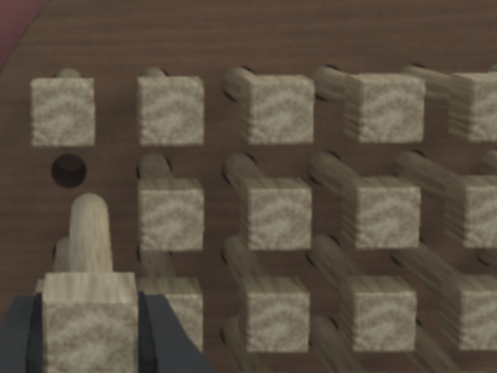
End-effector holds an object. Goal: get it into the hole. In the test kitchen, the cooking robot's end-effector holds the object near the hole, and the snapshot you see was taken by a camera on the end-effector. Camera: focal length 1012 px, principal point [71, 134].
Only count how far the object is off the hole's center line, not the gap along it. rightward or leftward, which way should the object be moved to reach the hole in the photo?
leftward
